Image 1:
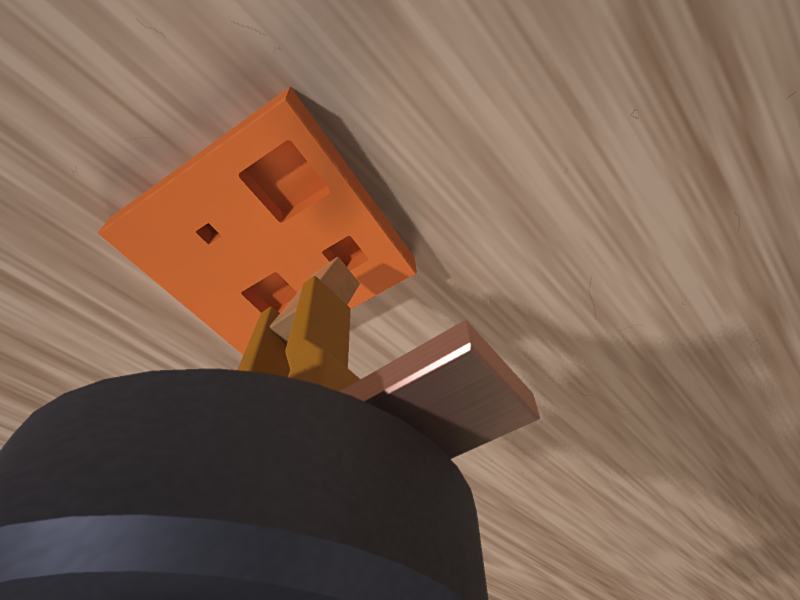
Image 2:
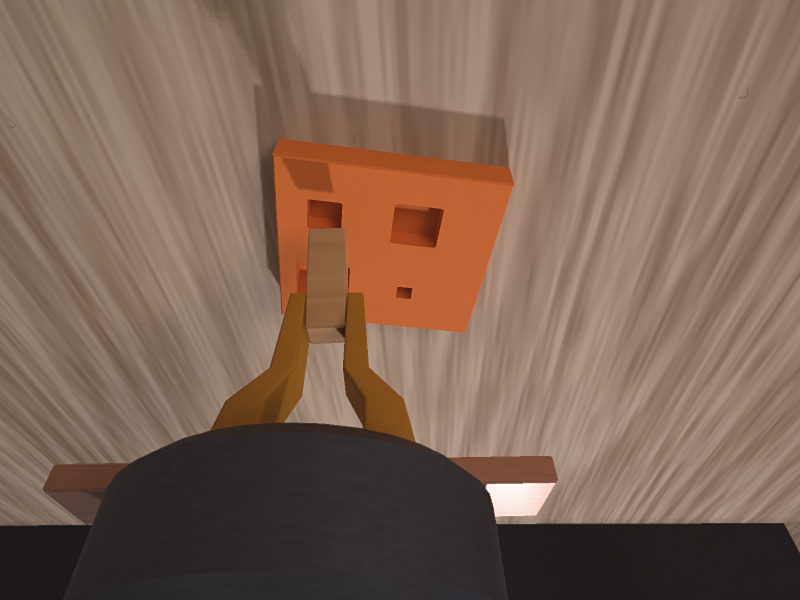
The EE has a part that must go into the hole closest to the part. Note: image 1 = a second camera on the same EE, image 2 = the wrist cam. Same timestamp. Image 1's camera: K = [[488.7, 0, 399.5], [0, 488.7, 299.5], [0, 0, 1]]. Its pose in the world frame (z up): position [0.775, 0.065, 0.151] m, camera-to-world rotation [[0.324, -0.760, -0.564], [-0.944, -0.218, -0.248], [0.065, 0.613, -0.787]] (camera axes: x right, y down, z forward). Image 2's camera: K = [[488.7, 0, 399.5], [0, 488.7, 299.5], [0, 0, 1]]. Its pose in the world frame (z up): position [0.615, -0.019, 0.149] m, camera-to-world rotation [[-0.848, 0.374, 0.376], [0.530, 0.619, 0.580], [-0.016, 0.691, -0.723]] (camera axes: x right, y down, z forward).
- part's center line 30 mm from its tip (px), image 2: [327, 322]
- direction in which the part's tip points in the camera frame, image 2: [-0.06, -0.87, 0.49]

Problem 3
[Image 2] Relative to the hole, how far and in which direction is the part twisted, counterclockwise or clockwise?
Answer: It's twisted 6° counterclockwise.

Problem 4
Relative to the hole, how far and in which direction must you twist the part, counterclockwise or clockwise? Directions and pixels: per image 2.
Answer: Twist it 6° clockwise.
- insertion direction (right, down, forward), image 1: [-0.07, -0.61, 0.79]
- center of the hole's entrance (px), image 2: [324, 216]
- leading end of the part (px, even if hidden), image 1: [336, 278]

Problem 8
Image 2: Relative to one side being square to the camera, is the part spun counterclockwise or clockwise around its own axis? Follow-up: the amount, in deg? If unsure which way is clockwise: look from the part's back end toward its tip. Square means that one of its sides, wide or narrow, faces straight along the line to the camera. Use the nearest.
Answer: counterclockwise, 6°
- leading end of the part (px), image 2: [328, 238]
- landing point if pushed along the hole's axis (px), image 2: [332, 217]
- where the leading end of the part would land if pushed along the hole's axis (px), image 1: [338, 259]
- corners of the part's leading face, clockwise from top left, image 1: [314, 274], [338, 257], [358, 283], [335, 298]
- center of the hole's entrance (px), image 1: [345, 255]

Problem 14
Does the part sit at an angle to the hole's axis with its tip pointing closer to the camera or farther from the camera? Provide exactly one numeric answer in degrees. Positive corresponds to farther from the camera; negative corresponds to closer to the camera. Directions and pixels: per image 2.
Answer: -15

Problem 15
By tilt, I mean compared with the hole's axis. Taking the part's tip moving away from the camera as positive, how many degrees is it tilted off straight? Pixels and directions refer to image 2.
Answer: -15°
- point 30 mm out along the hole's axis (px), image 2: [311, 274]

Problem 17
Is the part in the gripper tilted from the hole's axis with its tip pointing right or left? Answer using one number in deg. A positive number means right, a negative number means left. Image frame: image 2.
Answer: -9

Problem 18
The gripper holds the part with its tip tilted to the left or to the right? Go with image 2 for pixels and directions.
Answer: The tip is tilted to the left.
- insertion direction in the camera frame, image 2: [0.02, -0.69, 0.72]
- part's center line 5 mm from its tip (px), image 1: [332, 285]
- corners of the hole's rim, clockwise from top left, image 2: [306, 199], [342, 203], [341, 232], [306, 228]

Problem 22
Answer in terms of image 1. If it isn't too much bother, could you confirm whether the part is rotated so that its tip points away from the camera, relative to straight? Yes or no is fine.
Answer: Yes
